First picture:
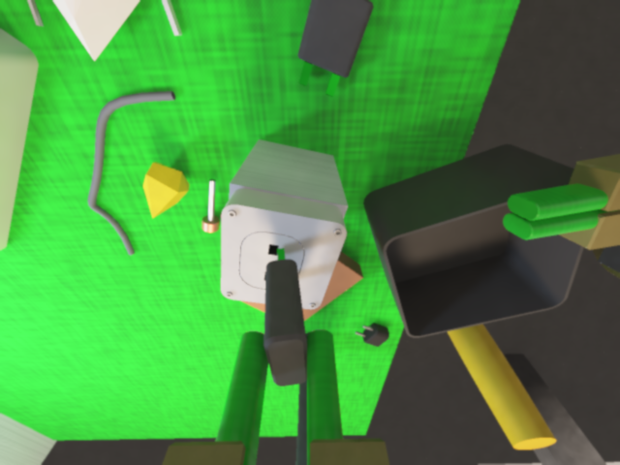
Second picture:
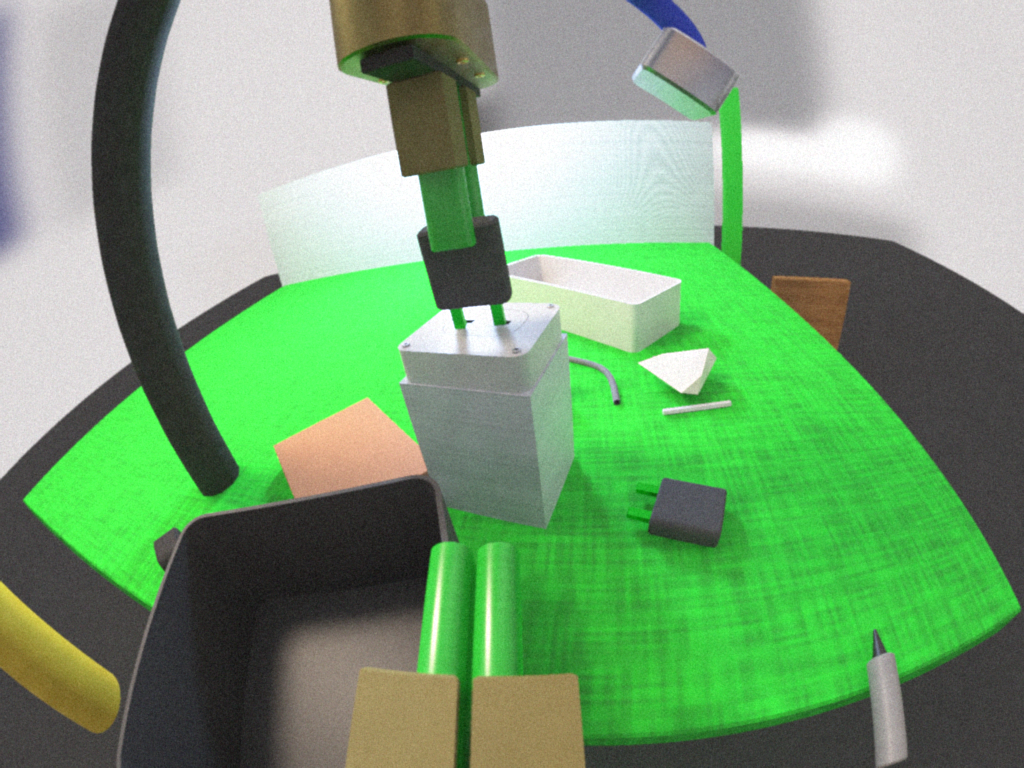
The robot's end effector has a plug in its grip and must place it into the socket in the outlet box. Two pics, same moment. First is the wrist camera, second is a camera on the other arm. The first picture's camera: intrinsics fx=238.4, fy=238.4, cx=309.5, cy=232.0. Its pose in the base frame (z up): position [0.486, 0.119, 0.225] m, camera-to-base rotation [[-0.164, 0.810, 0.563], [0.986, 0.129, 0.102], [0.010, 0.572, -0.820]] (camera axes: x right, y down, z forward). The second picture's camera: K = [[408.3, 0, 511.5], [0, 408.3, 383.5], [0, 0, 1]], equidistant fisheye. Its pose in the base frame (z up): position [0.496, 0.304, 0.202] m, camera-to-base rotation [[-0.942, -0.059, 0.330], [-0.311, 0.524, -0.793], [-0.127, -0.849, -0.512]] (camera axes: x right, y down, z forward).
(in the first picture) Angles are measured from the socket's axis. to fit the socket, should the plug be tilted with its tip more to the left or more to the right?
right
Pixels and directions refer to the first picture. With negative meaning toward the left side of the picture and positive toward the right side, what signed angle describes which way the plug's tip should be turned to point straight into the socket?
+7°
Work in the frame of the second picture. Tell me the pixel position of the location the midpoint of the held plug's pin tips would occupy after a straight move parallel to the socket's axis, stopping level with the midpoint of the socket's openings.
[480, 327]
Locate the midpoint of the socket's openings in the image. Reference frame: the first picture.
[270, 264]
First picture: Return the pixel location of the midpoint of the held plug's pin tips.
[282, 265]
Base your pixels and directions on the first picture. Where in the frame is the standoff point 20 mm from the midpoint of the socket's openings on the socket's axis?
[266, 289]
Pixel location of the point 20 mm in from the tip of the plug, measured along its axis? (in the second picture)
[472, 293]
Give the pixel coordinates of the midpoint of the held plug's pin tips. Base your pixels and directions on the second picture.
[480, 326]
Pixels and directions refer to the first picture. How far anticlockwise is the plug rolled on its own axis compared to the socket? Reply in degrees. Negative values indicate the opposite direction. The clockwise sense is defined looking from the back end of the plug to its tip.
14
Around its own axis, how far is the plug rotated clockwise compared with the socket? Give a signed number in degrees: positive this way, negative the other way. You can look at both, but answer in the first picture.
-14
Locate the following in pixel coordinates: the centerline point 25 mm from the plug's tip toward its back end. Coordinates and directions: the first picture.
[284, 299]
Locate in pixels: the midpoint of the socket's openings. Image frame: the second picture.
[485, 321]
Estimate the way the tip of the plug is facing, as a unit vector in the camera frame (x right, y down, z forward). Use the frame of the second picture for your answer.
[0.16, 0.78, 0.61]
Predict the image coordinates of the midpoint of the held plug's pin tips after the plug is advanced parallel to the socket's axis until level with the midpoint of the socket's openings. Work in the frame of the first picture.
[282, 265]
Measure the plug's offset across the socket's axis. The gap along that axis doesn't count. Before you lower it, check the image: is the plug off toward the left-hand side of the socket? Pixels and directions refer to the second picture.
Yes
